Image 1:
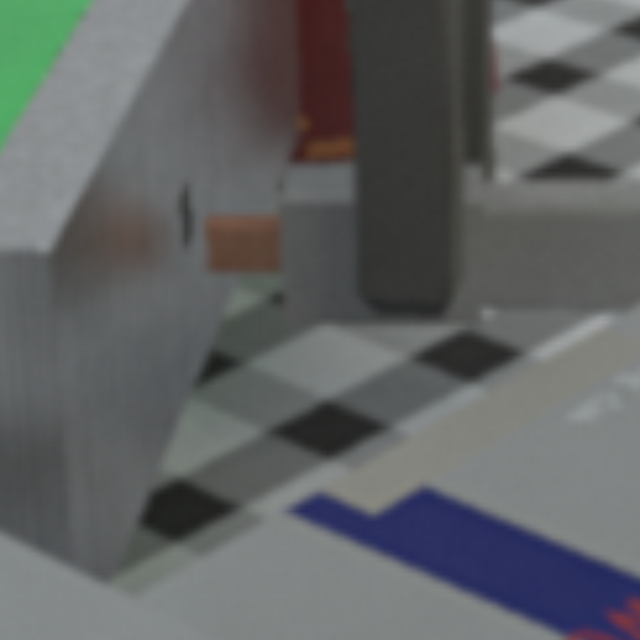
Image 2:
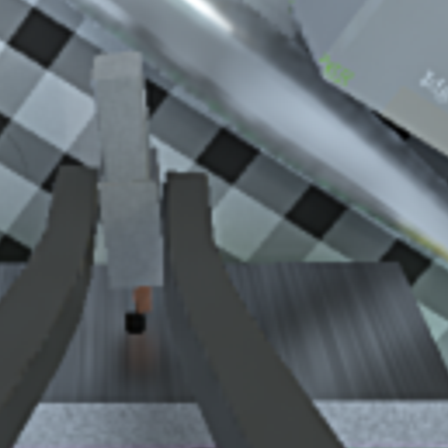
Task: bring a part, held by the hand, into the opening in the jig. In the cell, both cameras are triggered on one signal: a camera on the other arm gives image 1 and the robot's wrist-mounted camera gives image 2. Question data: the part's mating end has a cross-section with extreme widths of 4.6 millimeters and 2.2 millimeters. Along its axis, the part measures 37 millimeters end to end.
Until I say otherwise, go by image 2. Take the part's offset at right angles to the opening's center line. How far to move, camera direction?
1.8 mm toward the camera.
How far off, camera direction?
1.8 mm too far from the camera.
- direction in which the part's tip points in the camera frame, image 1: [-1.00, -0.01, 0.05]
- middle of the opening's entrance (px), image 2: (135, 322)
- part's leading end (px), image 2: (143, 303)
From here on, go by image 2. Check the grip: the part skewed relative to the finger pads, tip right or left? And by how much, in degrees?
right, 9°
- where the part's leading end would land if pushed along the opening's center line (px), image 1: (184, 242)
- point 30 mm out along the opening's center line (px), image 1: (563, 232)
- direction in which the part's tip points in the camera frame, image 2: [0.10, 0.95, 0.29]
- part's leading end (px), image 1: (207, 243)
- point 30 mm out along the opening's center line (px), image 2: (135, 129)
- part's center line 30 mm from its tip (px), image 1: (586, 245)
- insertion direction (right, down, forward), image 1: [-0.99, -0.04, 0.14]
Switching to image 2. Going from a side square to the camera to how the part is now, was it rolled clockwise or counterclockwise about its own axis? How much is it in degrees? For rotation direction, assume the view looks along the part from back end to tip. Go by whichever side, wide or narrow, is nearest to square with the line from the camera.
Can't tell exactly from this view: probably between 25° clockwise and 16° counterclockwise. I'd look again from closer, or from another side.
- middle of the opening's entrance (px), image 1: (186, 215)
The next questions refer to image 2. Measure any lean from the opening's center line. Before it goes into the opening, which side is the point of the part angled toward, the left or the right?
It's angled toward the right.
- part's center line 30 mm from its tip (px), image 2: (122, 111)
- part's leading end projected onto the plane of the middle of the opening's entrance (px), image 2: (143, 314)
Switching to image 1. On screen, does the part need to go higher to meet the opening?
Yes
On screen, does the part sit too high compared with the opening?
No
